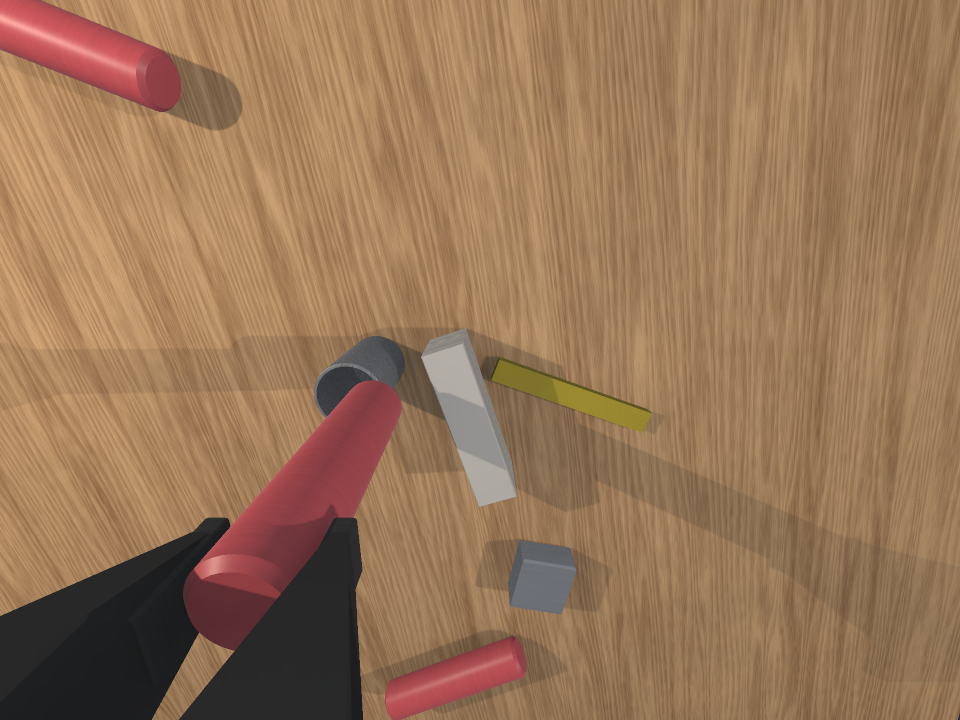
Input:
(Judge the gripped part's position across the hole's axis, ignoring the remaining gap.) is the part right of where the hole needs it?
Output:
yes
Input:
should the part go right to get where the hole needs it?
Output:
no
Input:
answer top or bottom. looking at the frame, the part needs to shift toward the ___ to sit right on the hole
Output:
top
